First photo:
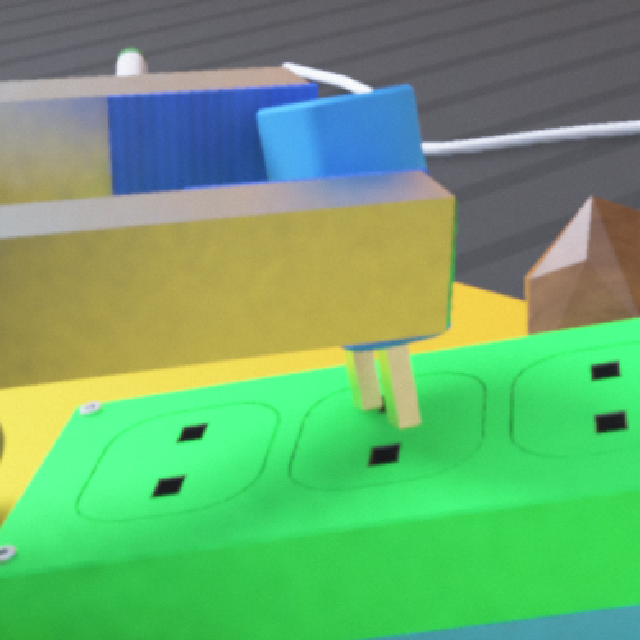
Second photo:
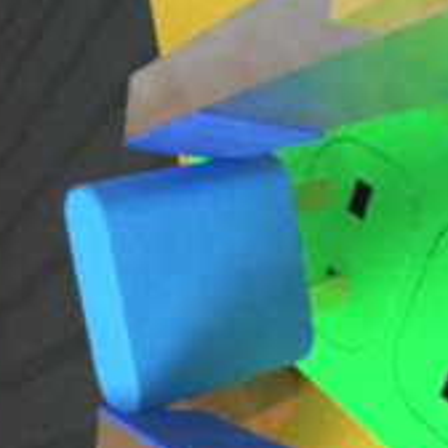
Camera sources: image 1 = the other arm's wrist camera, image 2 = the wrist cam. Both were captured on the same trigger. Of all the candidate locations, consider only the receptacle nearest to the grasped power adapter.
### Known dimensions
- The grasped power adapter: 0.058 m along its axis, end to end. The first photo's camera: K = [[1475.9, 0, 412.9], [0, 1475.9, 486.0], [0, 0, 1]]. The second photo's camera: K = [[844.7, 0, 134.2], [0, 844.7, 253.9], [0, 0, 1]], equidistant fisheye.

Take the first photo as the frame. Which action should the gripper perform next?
Swing the grasped power adapter's rear end 3 degrees to the left and 12 degrees nearer to the camera, pivoting on its tip. Turn it 26 degrees clockwise, as seen from its rear end. Shift the grasped power adapter 1.2 mm further from the camera. Then push it straight in.
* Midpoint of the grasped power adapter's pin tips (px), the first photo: (386, 416)
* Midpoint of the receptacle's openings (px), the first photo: (389, 427)
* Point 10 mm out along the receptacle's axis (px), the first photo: (378, 379)
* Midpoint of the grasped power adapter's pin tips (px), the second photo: (337, 239)
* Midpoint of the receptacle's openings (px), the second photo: (345, 244)
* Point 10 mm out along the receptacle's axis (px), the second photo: (312, 245)
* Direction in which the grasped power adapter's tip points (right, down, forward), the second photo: [0.89, -0.22, 0.40]
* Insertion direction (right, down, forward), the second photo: [0.86, -0.03, 0.50]
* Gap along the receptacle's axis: 2.9 mm
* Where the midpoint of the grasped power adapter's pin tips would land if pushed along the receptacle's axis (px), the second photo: (346, 239)
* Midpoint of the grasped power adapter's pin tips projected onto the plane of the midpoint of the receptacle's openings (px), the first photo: (389, 430)
